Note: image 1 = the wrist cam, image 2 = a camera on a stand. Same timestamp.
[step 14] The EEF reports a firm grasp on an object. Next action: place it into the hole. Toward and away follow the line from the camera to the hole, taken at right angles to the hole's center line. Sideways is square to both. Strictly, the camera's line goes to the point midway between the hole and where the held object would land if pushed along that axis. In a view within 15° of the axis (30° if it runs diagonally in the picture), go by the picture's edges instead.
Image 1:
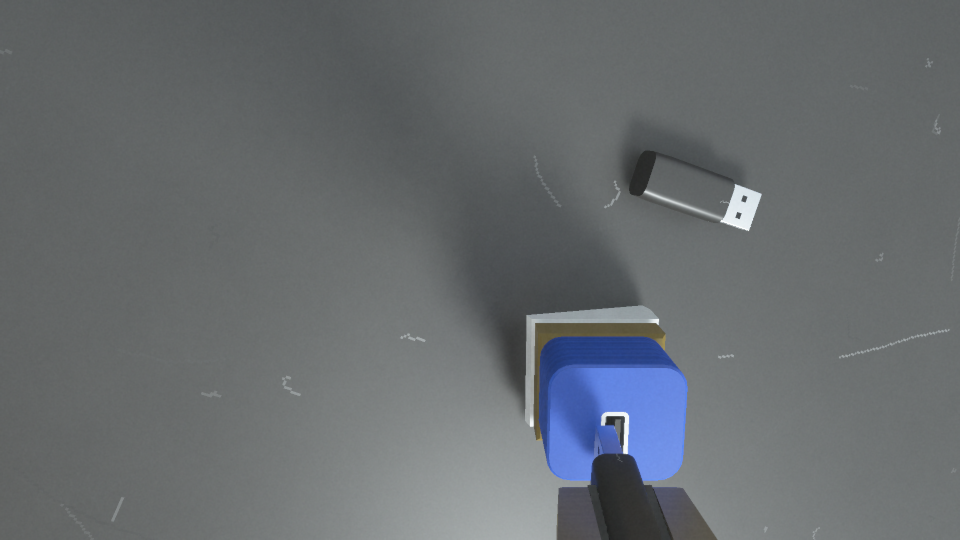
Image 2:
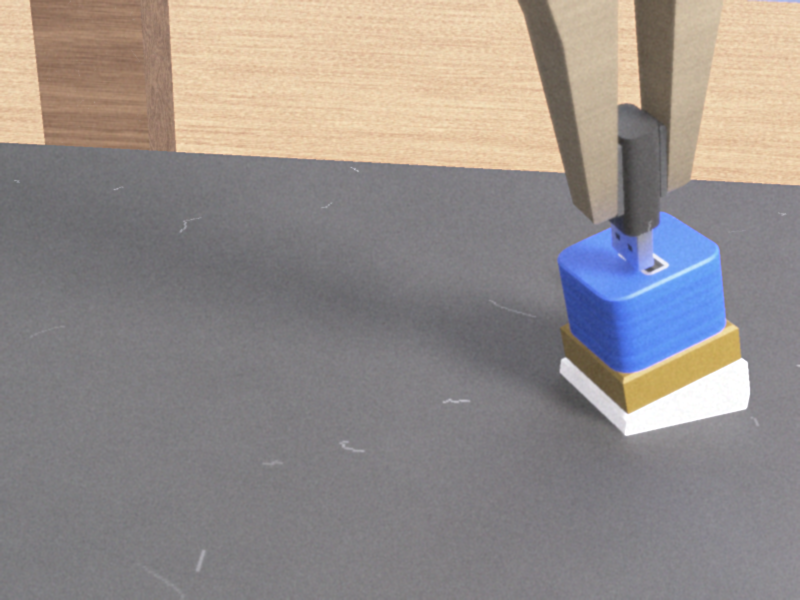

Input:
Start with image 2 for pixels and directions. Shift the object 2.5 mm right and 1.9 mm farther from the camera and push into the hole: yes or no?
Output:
No. Swing the object's back end 5 degrees left and 8 degrees farther from the camera, pivoting on its tip. Then make that move, and slide it straight in.
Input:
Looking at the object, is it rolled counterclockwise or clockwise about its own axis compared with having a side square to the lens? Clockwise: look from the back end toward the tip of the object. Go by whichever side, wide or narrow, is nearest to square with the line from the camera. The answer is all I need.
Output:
Counterclockwise
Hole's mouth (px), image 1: (614, 439)
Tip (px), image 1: (603, 445)
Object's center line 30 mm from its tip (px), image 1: (628, 534)
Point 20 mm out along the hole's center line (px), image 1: (631, 480)
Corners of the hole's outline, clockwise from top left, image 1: (605, 415), (625, 415), (622, 462), (603, 462)
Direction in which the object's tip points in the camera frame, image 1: [0.00, -0.36, 0.93]
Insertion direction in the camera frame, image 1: [0.00, -0.20, 0.98]
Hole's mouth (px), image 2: (643, 259)
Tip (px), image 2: (632, 256)
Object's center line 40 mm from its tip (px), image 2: (627, 122)
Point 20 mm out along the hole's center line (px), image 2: (633, 190)
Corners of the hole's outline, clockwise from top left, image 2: (621, 253), (637, 246), (665, 265), (648, 273)
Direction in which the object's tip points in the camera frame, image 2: [0.16, 0.73, 0.67]
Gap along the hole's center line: 2.7 mm
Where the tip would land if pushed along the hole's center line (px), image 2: (633, 265)
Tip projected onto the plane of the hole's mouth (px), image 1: (601, 440)
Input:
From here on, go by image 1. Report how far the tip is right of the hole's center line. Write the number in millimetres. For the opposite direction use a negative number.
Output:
-3.1
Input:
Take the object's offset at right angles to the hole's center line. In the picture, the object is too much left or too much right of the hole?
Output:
Too much left
